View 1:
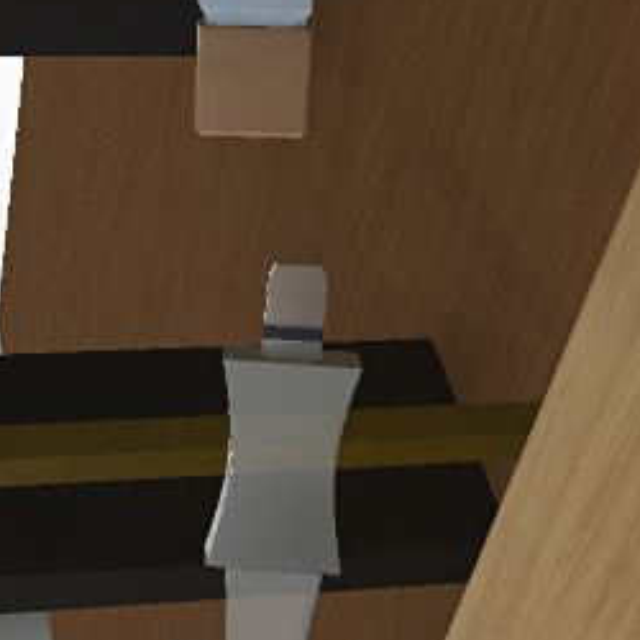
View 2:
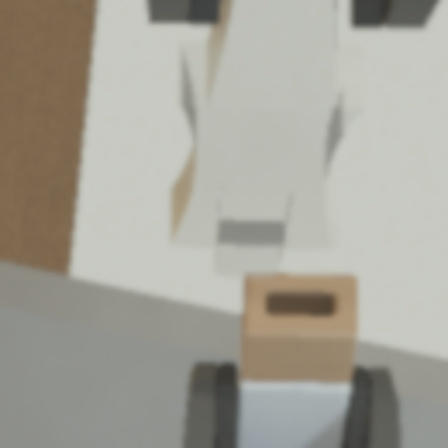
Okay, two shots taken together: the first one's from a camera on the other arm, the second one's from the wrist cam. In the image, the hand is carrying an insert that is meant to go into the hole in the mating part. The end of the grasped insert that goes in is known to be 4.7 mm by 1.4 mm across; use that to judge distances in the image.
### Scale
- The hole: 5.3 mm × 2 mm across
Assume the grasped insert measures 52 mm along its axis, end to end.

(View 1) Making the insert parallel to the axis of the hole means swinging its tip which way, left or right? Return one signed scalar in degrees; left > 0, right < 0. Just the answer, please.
+2

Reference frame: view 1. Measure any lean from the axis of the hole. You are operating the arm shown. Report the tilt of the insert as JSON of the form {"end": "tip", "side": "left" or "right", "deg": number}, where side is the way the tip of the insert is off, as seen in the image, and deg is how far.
{"end": "tip", "side": "right", "deg": 2}

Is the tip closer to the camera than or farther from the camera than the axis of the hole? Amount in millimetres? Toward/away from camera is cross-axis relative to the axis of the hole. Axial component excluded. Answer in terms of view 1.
2.4 mm closer

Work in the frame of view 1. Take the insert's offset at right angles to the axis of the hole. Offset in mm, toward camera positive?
2.4 mm
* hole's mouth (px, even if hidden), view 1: (249, 131)
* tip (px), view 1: (299, 266)
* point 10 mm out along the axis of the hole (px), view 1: (243, 255)
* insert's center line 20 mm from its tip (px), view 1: (277, 502)
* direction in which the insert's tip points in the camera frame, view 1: [0.07, -0.96, -0.29]
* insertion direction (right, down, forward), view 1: [0.03, -0.96, -0.28]
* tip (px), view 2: (246, 270)
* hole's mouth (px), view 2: (300, 302)
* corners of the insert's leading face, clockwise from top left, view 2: (219, 262), (272, 263), (272, 277), (219, 276)
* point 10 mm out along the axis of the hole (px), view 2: (307, 238)
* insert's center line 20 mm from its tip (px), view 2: (265, 119)
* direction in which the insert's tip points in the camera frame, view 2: [-0.03, 0.36, 0.93]
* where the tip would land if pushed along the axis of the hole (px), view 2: (242, 334)
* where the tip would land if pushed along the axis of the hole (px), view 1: (306, 138)

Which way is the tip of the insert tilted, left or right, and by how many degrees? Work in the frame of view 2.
Left, 2 degrees

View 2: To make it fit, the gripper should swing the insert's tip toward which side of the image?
Right
